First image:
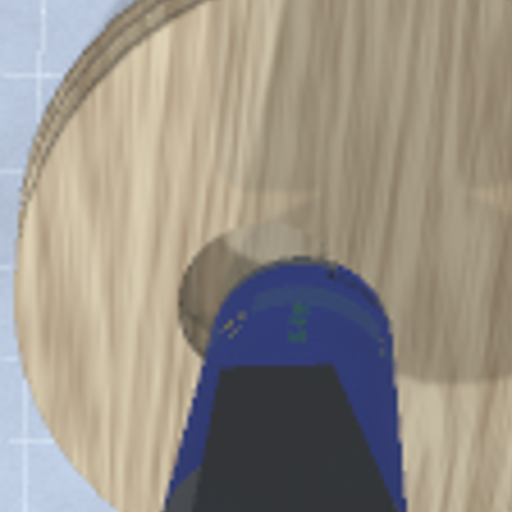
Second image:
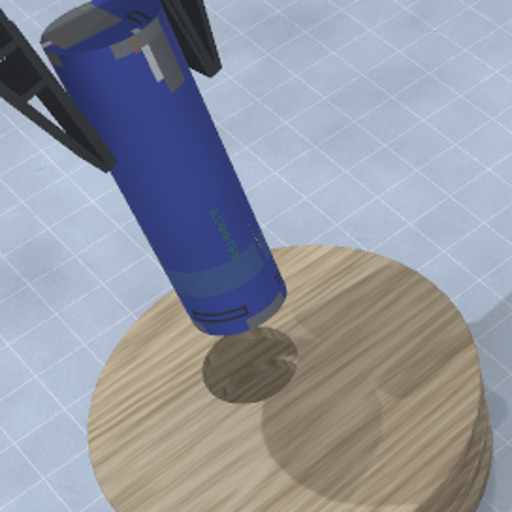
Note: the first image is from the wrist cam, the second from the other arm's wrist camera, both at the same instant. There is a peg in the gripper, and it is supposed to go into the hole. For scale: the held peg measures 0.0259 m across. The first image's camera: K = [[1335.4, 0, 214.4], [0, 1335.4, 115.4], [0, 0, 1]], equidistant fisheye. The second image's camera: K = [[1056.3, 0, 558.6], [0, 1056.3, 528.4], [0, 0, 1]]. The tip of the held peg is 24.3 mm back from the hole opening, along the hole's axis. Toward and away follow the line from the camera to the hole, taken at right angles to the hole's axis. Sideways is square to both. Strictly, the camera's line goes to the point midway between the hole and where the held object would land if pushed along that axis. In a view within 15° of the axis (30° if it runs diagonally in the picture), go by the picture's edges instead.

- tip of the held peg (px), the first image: (302, 342)
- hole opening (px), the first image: (261, 302)
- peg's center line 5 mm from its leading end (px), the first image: (300, 355)
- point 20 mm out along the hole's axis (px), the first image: (281, 355)
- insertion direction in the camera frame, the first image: [-0.11, -0.26, 0.96]
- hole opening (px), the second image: (250, 364)
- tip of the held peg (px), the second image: (239, 302)
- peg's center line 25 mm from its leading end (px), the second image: (199, 222)
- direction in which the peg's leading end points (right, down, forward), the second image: [0.16, 0.62, 0.77]
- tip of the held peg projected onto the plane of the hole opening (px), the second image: (265, 359)
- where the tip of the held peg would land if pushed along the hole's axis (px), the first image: (275, 279)
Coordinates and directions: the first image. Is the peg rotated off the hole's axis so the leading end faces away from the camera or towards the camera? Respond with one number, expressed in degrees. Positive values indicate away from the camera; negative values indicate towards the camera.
8
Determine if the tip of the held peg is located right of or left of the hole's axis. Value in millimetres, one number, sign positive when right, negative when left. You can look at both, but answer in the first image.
3.5
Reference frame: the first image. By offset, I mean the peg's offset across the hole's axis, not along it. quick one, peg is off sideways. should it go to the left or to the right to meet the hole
to the left
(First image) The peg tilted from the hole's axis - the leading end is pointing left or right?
right
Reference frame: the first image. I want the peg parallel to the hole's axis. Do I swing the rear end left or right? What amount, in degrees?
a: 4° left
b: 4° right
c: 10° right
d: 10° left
c
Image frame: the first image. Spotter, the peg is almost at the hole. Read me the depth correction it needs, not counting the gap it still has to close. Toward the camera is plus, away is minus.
-2.9 mm
